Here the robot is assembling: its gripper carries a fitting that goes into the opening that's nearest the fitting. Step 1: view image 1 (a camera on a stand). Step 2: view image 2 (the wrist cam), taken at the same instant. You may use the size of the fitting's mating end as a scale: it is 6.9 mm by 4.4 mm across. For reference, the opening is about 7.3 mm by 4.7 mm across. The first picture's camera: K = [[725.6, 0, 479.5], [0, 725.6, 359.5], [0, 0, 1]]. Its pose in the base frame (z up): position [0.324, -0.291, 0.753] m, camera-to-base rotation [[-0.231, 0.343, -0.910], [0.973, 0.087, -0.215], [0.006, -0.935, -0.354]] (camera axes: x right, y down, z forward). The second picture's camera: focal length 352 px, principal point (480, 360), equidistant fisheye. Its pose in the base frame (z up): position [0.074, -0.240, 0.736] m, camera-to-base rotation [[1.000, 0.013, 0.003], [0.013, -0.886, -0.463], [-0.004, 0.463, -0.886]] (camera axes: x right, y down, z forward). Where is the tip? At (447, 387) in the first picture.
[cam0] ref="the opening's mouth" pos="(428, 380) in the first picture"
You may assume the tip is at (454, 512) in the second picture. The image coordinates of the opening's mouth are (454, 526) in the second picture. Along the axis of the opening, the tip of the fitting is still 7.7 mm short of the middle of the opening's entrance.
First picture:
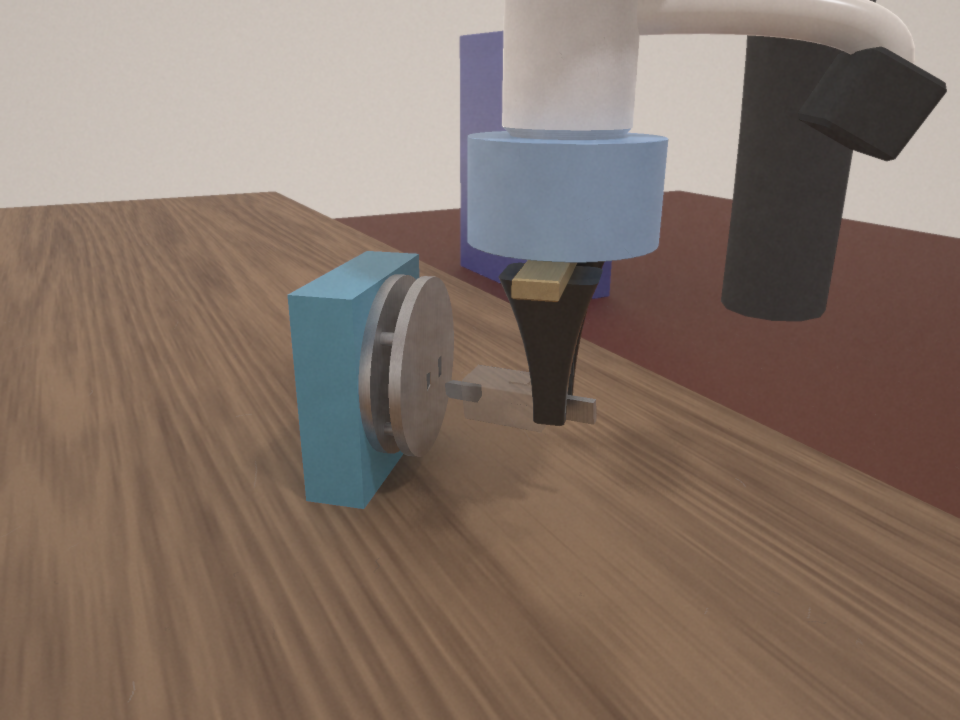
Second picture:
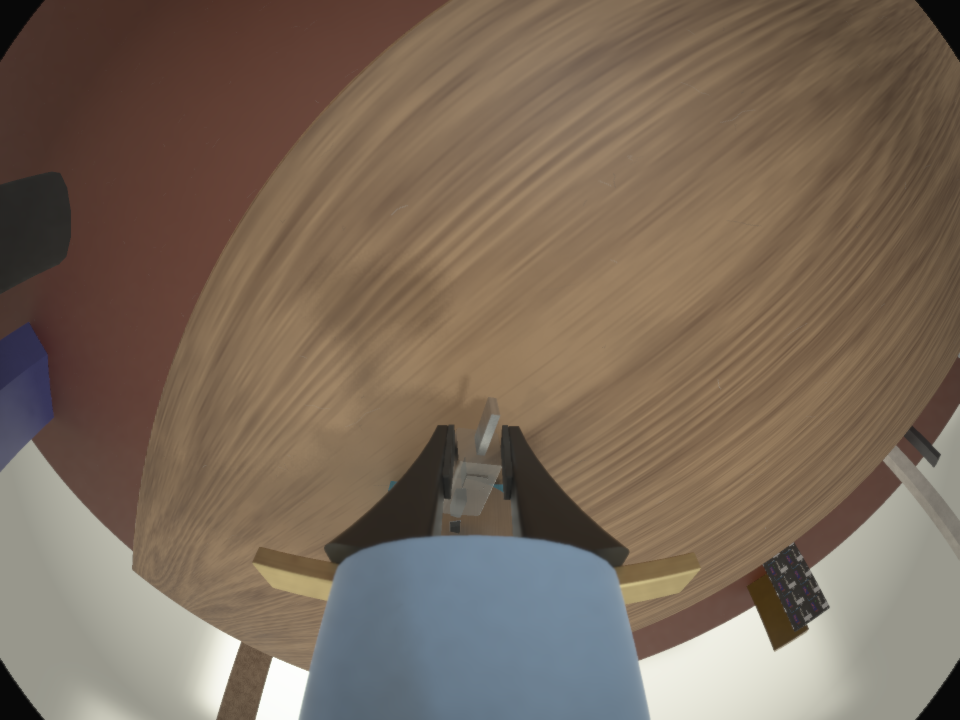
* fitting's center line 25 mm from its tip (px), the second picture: (467, 478)

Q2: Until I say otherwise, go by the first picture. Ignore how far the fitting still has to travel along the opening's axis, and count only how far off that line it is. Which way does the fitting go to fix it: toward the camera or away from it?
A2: Toward the camera, 1.0 mm.

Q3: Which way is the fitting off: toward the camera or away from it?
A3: Away from the camera, 1.0 mm.

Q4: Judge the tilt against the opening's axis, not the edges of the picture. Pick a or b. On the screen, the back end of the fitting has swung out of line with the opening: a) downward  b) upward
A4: a

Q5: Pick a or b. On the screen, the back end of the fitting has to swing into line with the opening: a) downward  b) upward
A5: b

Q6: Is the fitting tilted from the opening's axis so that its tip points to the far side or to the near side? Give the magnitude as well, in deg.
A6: 14 degrees to the far side
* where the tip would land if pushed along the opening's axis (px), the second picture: (454, 522)
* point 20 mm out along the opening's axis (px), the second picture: (453, 499)

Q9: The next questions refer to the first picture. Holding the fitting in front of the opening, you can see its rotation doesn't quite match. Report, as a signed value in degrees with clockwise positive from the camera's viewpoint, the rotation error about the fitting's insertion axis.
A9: -6 degrees

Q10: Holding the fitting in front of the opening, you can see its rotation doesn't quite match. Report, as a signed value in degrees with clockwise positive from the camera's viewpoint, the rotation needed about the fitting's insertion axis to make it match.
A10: +6 degrees
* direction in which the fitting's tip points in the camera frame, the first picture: [-0.89, -0.13, 0.44]
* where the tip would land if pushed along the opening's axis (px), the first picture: (428, 385)
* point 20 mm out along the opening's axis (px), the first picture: (476, 385)
